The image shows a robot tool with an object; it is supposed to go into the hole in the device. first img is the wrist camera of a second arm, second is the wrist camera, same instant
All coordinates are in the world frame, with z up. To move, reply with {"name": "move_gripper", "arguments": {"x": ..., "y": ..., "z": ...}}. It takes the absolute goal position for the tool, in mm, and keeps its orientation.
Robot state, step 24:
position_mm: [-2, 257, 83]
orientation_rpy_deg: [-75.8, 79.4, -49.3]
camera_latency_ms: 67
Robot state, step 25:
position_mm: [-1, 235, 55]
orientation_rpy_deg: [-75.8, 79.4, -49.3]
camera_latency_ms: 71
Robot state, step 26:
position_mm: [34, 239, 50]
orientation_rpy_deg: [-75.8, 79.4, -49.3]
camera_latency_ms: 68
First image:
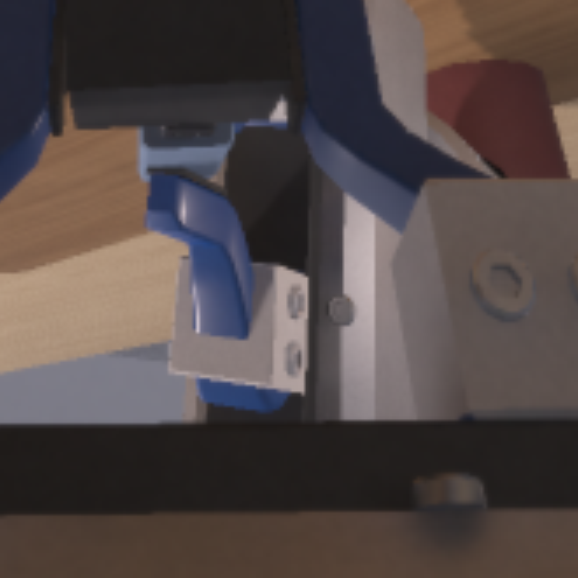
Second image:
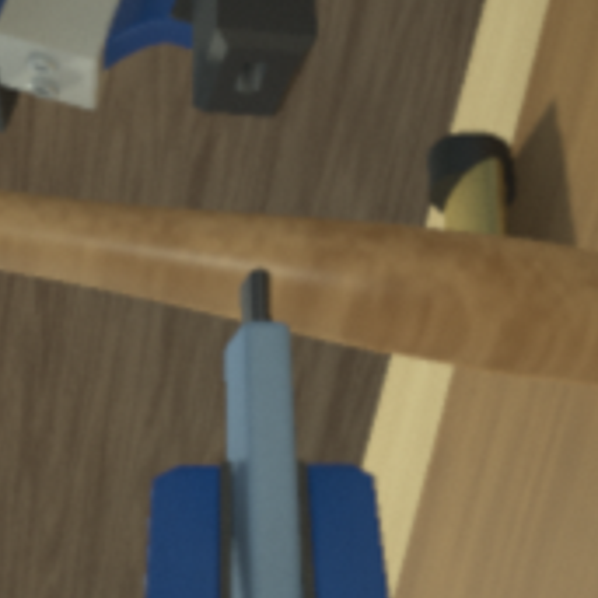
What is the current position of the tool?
[34, 239, 50]
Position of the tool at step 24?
[-2, 257, 83]
